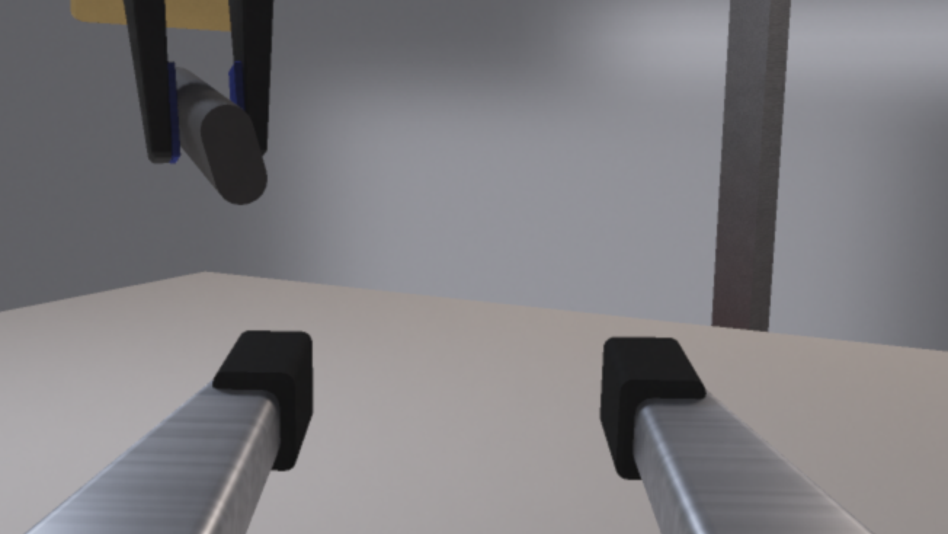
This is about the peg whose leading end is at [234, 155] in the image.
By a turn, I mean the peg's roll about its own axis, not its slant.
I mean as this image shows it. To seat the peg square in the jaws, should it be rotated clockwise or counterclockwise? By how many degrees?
Clockwise, 16°
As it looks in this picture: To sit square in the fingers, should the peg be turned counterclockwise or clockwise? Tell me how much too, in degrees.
Clockwise, 16°
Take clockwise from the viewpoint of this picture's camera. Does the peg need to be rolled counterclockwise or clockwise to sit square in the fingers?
Clockwise
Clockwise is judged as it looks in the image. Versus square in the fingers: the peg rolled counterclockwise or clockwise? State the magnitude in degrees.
Counterclockwise, 16°
